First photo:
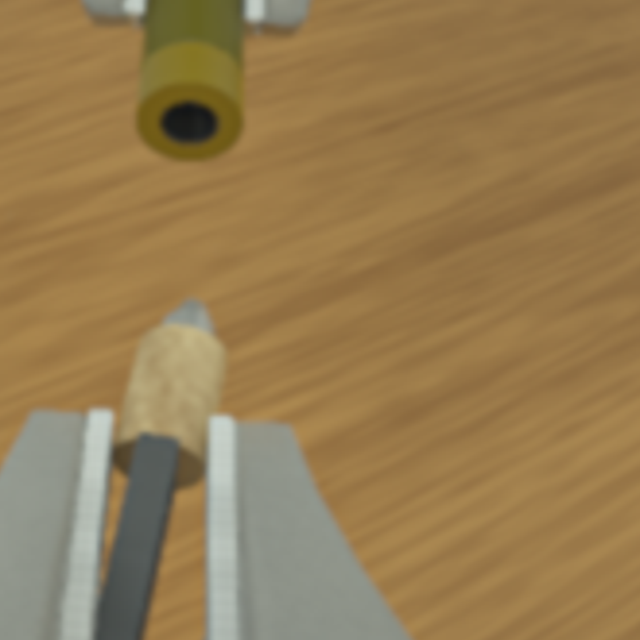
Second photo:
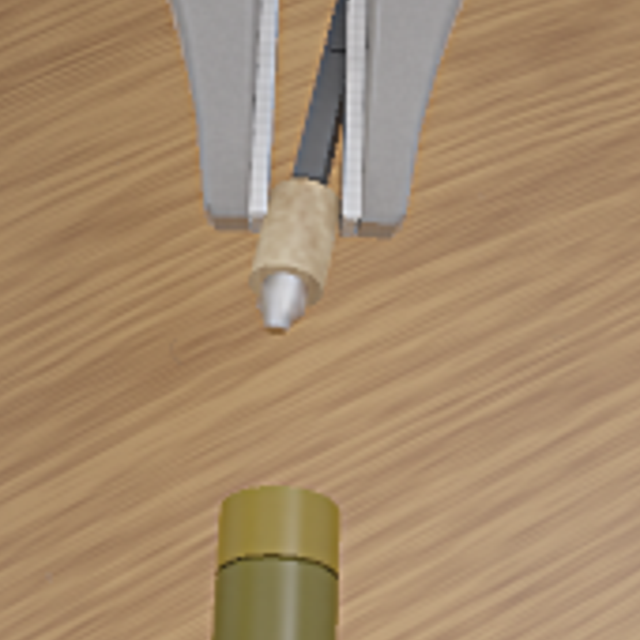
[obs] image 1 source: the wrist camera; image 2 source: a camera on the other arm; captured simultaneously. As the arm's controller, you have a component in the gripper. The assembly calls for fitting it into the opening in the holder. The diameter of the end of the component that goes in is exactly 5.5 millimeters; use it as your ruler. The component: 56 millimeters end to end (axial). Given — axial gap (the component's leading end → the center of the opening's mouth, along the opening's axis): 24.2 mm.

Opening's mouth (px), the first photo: (189, 123)
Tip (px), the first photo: (194, 306)
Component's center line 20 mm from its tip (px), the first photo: (156, 471)
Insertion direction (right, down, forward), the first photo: [0.03, -0.83, 0.56]
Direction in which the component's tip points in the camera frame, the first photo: [0.18, -0.80, 0.58]
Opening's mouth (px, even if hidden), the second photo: (279, 512)
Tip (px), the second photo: (275, 330)
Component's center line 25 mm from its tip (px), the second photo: (313, 168)
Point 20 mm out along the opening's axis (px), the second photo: (287, 346)
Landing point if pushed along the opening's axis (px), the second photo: (266, 524)
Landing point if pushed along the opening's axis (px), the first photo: (200, 144)
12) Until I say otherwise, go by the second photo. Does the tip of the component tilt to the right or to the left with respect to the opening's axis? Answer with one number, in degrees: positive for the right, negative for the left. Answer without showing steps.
-8
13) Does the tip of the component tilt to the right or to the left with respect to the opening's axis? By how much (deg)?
Left, 8 degrees
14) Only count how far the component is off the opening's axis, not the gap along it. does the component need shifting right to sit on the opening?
yes
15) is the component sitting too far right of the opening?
no
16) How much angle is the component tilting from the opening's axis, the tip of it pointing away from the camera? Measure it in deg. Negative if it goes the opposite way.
1
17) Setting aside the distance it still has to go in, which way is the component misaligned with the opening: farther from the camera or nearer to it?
Farther
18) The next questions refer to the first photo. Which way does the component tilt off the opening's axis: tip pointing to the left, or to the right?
Right
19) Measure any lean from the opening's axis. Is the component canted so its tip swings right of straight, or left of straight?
Right
